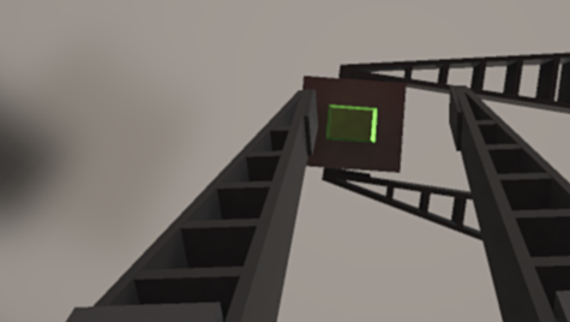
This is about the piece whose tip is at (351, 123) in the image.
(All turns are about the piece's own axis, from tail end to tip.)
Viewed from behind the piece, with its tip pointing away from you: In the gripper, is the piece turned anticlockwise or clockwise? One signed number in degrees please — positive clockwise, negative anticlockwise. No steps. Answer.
5
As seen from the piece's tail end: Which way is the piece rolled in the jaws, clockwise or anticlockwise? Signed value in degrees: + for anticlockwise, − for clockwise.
-5
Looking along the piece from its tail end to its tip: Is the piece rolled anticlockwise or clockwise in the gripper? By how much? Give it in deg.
5° clockwise
